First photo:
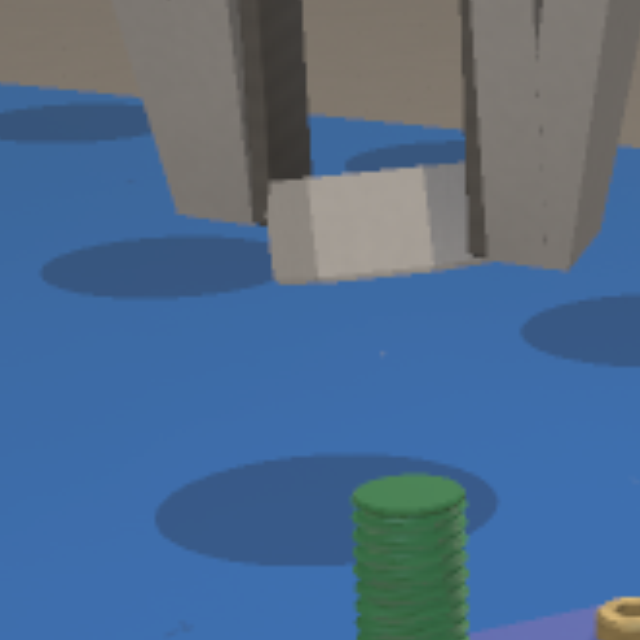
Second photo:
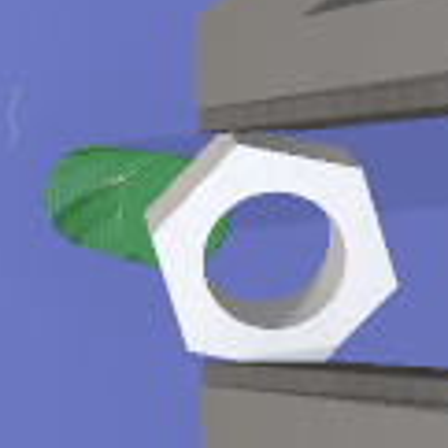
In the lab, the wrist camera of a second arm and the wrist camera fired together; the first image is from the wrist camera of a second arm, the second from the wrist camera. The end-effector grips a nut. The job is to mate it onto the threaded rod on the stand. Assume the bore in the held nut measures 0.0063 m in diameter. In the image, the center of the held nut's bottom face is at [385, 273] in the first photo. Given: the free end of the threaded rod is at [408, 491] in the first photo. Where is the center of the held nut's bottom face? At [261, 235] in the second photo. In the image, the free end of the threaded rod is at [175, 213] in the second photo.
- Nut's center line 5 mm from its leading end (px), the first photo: [374, 173]
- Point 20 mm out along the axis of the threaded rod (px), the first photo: [397, 106]
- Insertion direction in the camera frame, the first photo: [-0.01, 0.97, 0.25]
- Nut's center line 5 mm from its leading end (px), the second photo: [273, 260]
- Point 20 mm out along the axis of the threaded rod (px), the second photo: [291, 238]
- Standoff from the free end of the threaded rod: 0.012 m
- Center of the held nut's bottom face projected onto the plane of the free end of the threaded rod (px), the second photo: [195, 221]
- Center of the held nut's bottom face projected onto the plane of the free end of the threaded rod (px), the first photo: [393, 497]
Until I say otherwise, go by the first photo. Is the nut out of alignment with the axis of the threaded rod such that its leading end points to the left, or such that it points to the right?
Right
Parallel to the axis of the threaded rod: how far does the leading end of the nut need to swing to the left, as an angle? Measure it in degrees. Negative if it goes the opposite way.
4.5
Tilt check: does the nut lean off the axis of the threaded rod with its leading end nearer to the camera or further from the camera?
Nearer
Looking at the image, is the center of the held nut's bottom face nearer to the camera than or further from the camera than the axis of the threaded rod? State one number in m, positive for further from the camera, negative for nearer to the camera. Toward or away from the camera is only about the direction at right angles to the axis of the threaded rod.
-0.001
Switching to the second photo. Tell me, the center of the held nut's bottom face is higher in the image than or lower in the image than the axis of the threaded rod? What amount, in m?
0.000 m
